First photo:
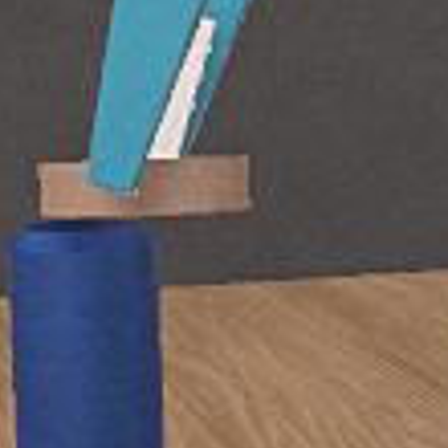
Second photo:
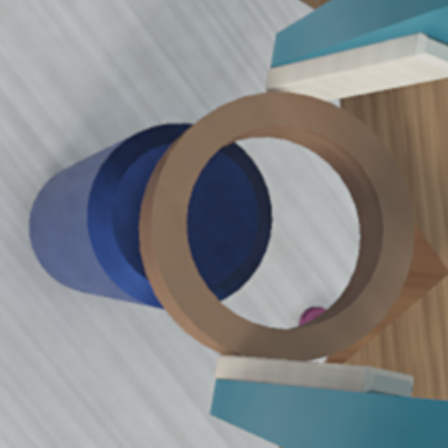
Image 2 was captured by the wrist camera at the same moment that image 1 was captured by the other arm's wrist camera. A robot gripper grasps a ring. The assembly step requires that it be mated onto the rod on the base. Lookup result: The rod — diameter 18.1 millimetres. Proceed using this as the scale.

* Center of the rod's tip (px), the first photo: (81, 225)
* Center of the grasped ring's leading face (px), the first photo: (146, 214)
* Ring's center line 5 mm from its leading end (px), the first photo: (144, 172)
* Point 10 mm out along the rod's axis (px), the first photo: (78, 141)
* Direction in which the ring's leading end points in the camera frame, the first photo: [0.04, 1.00, 0.02]
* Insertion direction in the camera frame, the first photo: [0.03, 0.99, 0.11]
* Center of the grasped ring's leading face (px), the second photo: (267, 233)
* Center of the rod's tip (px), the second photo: (186, 216)
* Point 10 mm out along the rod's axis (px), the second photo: (210, 213)
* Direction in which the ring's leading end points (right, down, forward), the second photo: [-0.31, 0.08, 0.95]
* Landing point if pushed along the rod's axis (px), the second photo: (264, 233)
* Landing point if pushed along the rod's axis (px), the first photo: (146, 224)

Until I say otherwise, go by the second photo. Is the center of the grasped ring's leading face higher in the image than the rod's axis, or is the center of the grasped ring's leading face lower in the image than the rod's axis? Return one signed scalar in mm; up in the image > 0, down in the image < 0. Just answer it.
-2

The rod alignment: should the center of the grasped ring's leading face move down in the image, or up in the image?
Up

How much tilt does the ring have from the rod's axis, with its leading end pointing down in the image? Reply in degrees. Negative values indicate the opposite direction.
5

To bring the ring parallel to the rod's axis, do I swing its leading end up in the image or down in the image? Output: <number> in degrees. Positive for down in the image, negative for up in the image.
-5
